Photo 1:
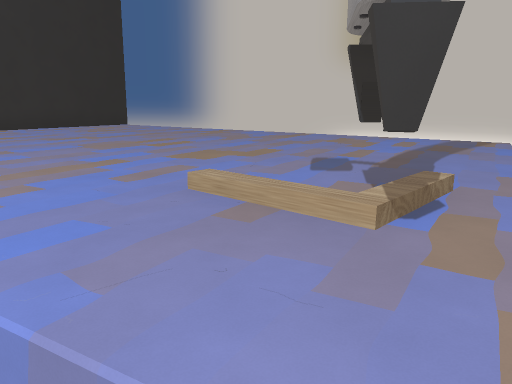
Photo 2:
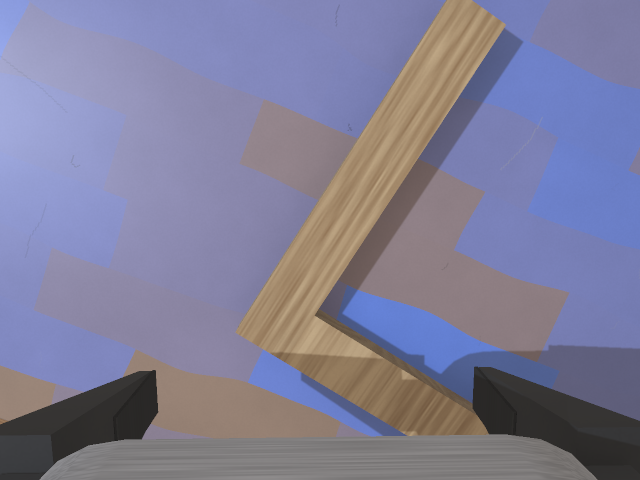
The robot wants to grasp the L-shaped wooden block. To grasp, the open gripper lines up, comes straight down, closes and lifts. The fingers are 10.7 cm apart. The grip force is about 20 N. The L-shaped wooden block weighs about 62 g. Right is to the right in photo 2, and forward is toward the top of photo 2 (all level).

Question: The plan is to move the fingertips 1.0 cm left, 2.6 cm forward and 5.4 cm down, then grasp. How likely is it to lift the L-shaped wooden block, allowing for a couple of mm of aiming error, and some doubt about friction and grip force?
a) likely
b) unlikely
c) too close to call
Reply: a

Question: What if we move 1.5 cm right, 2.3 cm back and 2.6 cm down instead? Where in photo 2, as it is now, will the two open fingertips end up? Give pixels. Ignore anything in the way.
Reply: [221, 412] and [485, 409]

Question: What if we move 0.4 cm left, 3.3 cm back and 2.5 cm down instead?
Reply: [174, 437] and [437, 433]
